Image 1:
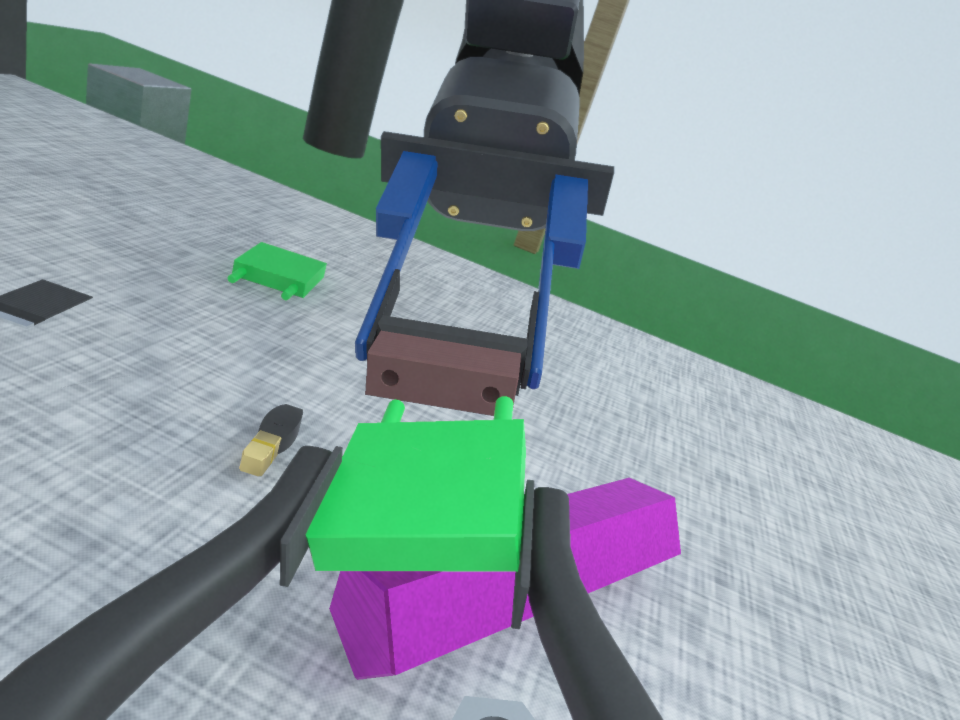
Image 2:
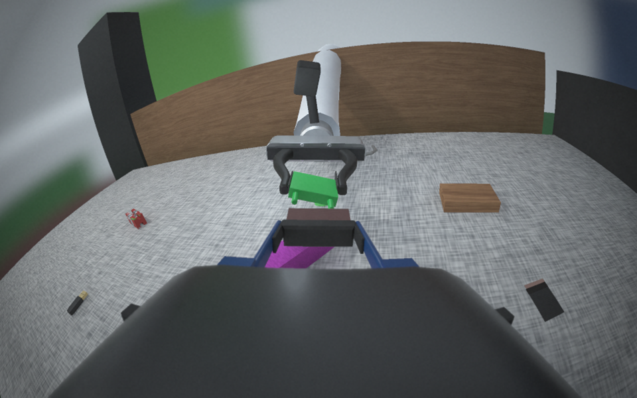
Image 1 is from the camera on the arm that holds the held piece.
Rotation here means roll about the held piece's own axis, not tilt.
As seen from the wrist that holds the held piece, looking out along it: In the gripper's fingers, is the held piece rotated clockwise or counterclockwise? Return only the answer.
counterclockwise
